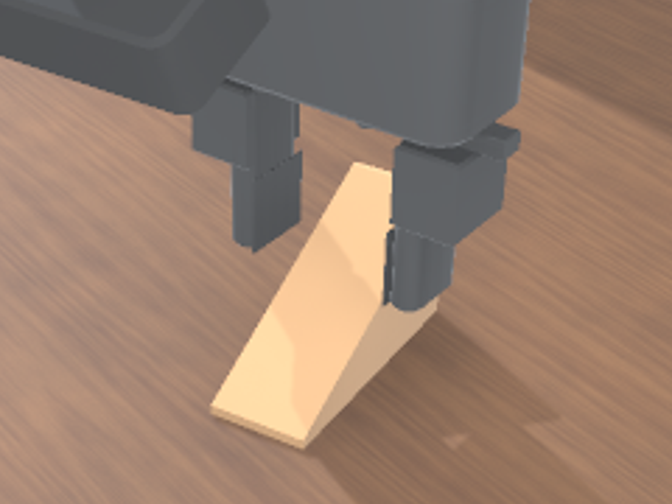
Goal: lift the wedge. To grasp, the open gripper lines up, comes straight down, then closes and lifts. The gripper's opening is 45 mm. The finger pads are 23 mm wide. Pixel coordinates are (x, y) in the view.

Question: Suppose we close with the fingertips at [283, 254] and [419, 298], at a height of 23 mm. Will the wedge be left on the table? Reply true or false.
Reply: false
